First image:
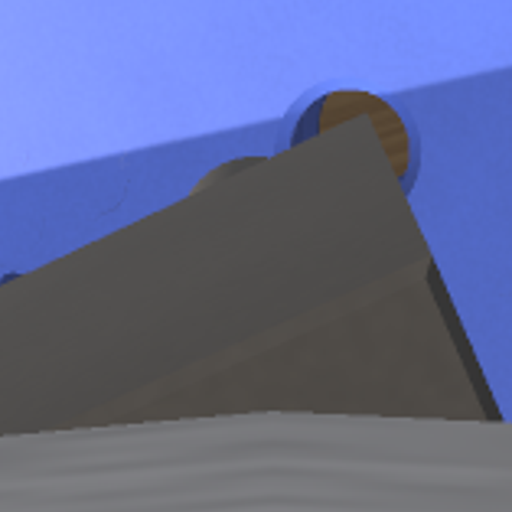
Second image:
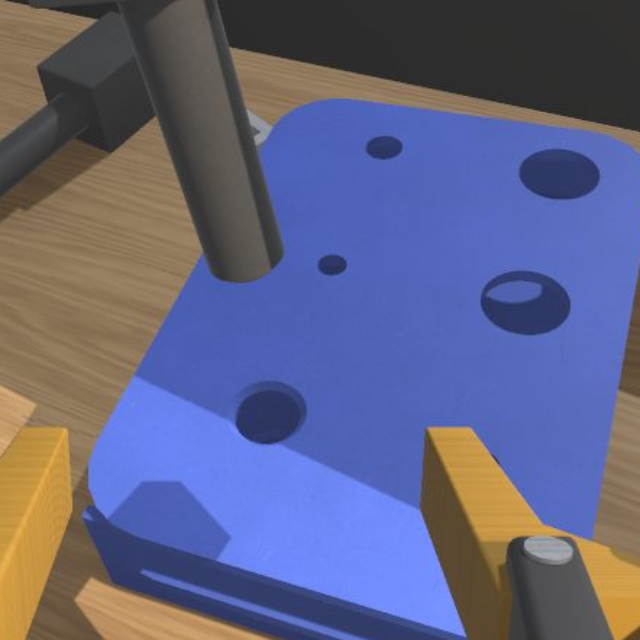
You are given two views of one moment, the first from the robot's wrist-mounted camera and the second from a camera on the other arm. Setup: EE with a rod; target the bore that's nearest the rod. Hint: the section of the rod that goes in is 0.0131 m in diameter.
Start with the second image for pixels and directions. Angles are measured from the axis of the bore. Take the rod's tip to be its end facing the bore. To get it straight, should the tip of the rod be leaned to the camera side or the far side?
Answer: Lean it 9° to the far side.

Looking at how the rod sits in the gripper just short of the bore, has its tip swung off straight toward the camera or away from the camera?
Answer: Its tip has swung 9° toward the camera.

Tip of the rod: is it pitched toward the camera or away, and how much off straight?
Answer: Toward, 9°

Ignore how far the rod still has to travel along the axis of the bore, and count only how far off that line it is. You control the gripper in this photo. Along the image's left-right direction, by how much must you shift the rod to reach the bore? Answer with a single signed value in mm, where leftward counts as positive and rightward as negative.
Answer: +0.7 mm

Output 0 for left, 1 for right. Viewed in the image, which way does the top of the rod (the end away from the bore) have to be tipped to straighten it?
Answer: 1

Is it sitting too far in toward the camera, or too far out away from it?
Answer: Too far in toward the camera

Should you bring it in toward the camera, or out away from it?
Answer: Out away from it

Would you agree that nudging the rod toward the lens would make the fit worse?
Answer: Yes
